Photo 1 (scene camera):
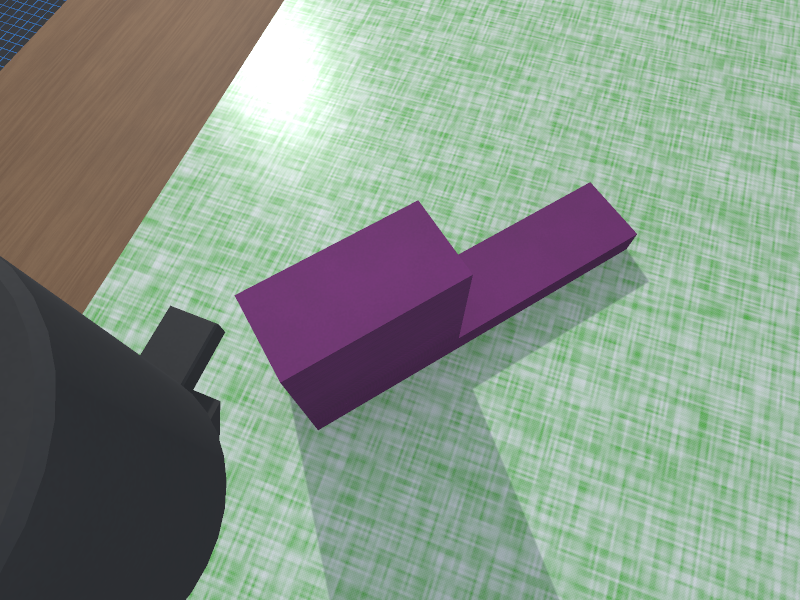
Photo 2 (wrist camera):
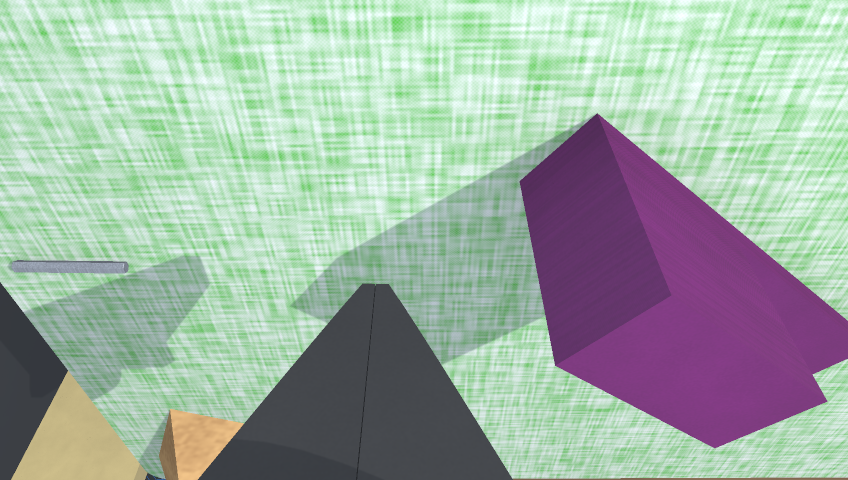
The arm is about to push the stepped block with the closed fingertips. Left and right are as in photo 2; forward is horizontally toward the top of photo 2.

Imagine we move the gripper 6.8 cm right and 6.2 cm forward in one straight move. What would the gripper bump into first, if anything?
Nothing
